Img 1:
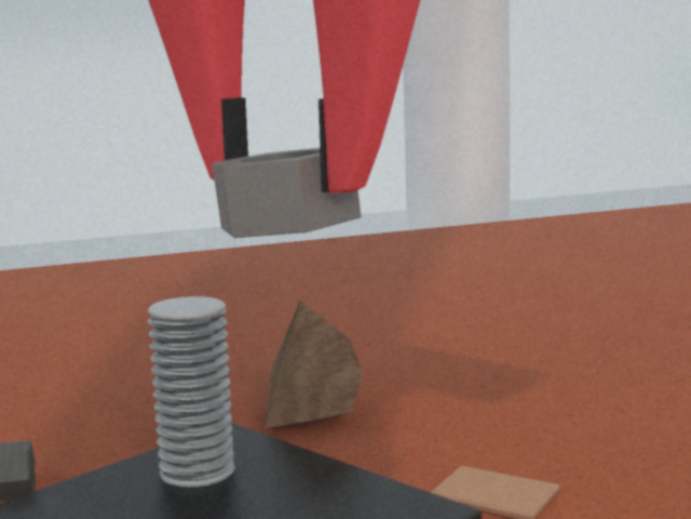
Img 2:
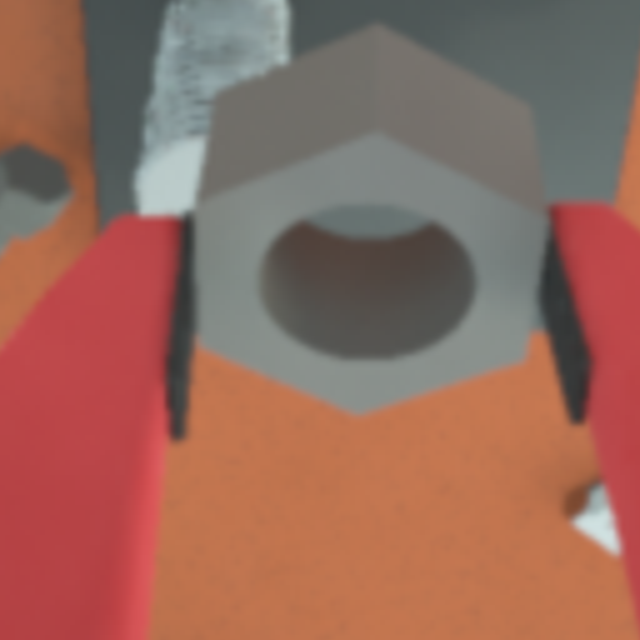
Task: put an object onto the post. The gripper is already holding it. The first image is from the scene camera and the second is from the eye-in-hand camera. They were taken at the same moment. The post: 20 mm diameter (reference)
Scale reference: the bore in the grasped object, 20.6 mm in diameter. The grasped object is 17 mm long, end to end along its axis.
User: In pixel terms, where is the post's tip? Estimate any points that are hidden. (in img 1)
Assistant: (186, 305)
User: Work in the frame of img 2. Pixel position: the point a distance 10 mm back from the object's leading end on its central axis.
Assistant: (368, 233)
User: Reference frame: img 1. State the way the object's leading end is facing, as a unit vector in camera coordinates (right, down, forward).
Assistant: [0.12, 0.98, 0.18]
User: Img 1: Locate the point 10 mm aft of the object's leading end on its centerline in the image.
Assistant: (284, 184)
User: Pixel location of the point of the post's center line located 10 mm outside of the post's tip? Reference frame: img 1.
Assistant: (184, 266)
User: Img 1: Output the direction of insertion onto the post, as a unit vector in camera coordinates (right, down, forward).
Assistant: [0.03, 0.98, 0.19]
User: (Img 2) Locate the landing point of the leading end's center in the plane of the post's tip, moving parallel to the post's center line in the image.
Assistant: (359, 66)
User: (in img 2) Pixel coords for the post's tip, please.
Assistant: (213, 198)
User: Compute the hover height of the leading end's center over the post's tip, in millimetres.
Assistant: 19.5
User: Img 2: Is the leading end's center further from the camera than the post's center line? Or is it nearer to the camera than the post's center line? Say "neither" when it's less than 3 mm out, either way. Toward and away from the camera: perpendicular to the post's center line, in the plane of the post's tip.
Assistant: Nearer
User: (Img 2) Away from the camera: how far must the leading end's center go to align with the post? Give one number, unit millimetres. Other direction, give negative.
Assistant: 19.9
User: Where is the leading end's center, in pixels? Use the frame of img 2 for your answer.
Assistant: (369, 166)
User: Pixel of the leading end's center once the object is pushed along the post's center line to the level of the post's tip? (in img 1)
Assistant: (293, 300)
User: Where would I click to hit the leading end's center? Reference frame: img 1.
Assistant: (290, 223)
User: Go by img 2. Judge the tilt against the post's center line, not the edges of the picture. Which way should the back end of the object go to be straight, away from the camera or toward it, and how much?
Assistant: Toward the camera, 3 degrees.
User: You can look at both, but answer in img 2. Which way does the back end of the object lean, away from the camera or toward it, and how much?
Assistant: Away from the camera, 3 degrees.
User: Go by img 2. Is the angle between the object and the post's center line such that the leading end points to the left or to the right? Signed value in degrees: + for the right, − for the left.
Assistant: 4
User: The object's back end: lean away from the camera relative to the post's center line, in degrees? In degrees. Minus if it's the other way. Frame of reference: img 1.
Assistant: 1
